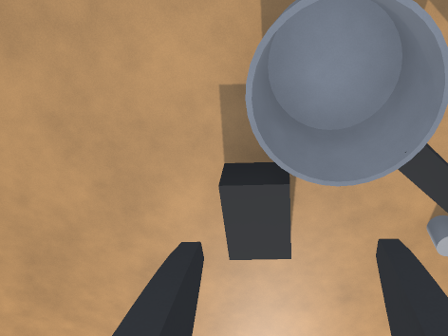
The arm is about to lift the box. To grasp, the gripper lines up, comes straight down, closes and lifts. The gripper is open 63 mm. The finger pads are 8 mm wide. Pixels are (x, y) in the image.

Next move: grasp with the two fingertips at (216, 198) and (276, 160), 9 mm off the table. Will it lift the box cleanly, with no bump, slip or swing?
No
